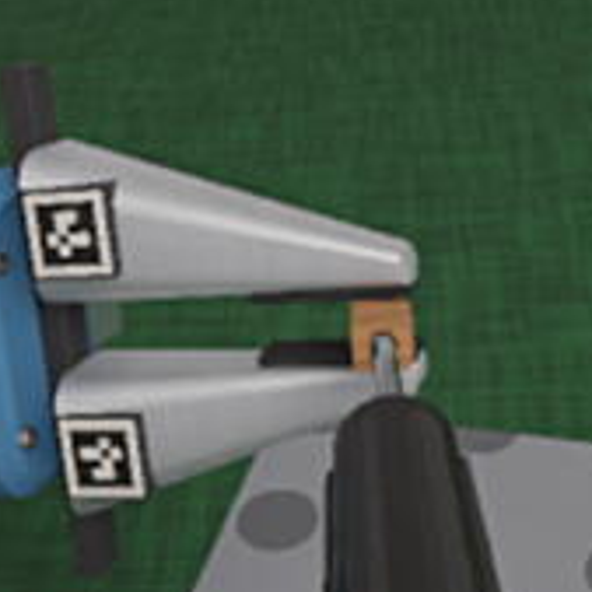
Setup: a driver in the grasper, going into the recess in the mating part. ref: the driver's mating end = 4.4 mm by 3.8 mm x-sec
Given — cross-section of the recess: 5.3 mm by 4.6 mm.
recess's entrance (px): (382, 345)
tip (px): (383, 347)
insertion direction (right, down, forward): [0.03, -0.24, 0.97]
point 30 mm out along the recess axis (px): (387, 404)
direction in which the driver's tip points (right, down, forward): [0.02, -0.28, 0.96]
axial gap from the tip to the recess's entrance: 11 mm
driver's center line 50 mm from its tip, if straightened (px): (393, 465)
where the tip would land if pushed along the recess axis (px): (381, 329)

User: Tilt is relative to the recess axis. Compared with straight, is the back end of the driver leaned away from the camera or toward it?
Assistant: Away from the camera

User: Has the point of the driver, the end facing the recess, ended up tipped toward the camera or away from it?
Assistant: Toward the camera

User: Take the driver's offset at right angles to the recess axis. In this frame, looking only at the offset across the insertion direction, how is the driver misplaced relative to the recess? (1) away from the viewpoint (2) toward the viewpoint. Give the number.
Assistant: 2

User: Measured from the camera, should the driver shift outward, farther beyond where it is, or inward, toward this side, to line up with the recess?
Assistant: Outward

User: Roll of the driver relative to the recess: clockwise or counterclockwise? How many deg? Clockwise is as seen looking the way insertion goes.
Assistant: Hard to tell from this view: somewhere between 8° clockwise and 26° counterclockwise. A closer look or another angle would help.

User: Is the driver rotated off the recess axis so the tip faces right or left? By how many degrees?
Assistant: left, 1°
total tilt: 2°
